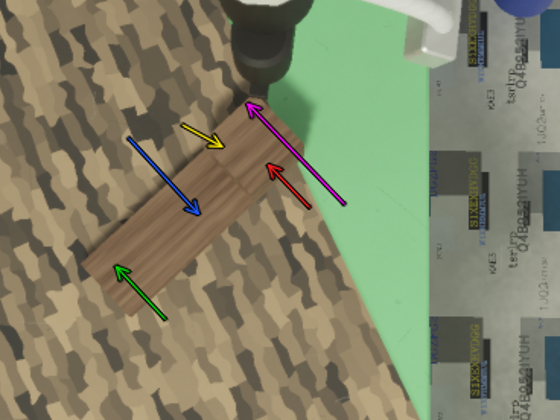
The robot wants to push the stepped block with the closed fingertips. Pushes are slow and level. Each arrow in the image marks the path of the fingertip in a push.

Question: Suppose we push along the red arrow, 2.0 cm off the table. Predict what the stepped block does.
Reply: It slides, and turns counterclockwise by about 10° (seen from above).
